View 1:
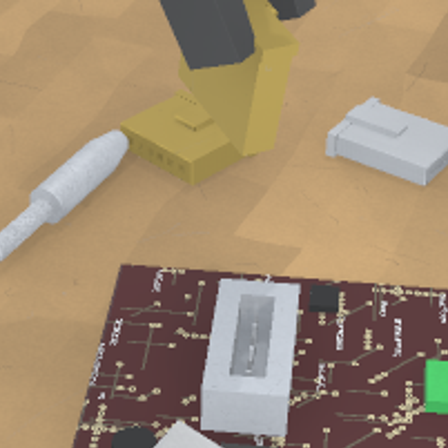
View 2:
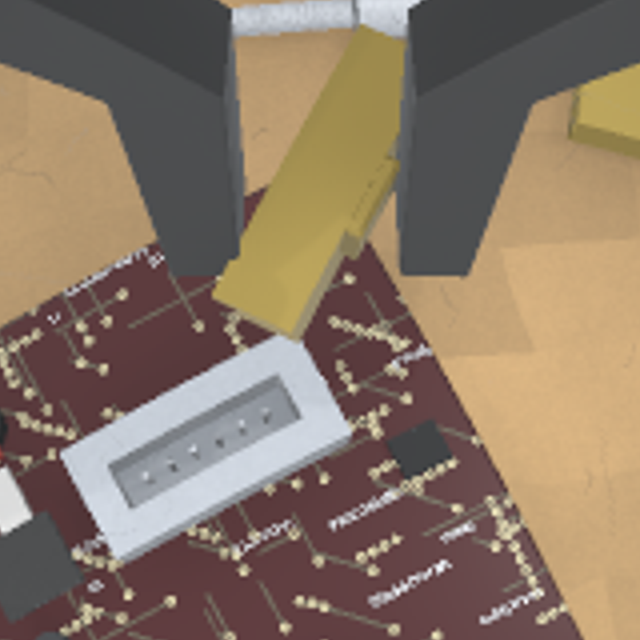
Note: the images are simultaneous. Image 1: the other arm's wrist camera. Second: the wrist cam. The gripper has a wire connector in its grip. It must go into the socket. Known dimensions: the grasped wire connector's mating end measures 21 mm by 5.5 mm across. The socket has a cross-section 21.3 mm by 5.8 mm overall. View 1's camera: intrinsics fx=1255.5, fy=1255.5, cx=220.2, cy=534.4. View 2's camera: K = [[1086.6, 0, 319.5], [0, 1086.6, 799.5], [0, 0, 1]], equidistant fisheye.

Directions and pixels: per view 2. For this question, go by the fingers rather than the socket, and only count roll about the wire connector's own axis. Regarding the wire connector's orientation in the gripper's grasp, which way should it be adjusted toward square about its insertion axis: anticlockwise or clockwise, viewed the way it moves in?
Anticlockwise

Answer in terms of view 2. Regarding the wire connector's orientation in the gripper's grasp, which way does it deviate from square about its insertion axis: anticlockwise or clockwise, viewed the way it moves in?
Clockwise

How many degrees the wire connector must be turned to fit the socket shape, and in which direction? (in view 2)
35° clockwise

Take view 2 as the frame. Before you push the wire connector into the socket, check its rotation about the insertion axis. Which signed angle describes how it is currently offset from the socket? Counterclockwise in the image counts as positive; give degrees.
+35°

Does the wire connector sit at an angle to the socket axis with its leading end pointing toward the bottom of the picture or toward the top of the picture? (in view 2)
Up

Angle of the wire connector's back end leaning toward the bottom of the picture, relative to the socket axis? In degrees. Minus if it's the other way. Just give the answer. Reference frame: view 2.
9

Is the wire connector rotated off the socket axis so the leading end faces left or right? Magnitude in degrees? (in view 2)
Right, 2 degrees

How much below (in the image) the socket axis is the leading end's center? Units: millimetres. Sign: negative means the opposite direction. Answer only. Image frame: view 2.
-14

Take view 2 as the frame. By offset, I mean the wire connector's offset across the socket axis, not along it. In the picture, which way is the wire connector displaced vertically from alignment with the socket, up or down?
Up

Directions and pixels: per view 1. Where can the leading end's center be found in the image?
(224, 113)

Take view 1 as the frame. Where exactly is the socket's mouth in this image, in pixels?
(253, 334)

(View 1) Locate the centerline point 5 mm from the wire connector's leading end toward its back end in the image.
(229, 85)

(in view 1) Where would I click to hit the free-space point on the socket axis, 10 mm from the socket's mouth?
(255, 284)

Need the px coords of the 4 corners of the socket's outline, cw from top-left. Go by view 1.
(241, 293), (275, 296), (265, 378), (229, 375)

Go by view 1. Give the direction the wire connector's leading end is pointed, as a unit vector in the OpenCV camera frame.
[-0.14, 0.58, 0.80]

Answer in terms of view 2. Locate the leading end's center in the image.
(325, 223)

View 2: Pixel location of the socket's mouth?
(204, 440)

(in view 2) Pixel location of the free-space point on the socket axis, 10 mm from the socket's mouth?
(196, 425)

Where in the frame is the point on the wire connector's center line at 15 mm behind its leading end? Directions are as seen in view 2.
(326, 184)

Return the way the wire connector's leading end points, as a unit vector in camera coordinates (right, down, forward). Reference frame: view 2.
[0.00, -0.33, 0.94]

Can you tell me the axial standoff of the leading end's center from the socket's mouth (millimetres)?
29 mm

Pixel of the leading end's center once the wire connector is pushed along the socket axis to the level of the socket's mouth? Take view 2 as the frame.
(315, 313)

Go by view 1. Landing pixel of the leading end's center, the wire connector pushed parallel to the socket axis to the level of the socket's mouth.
(220, 268)
